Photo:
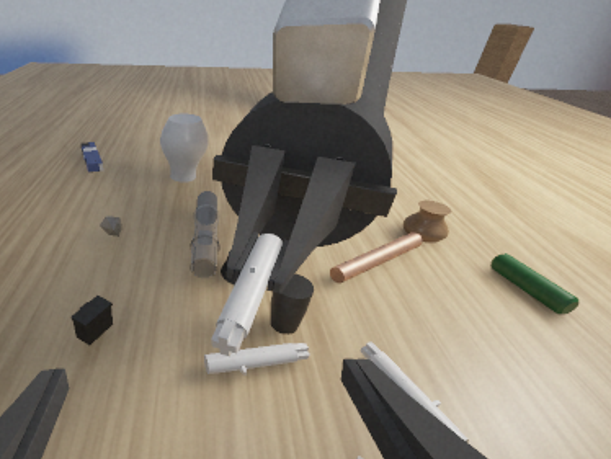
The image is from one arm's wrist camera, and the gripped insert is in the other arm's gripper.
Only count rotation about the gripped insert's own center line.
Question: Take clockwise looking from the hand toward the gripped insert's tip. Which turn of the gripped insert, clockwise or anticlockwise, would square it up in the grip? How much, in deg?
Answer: Anticlockwise, 8.4°
